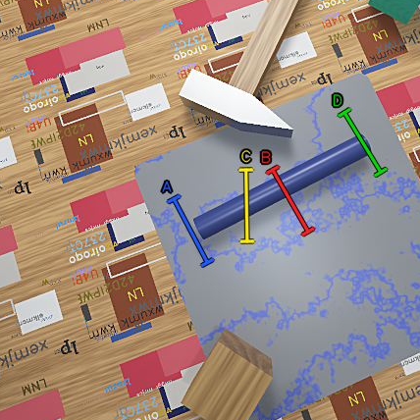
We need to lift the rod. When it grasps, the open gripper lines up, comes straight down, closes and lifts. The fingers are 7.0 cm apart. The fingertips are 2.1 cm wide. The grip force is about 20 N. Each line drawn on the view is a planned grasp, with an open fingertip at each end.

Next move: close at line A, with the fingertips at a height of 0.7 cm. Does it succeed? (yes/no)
yes
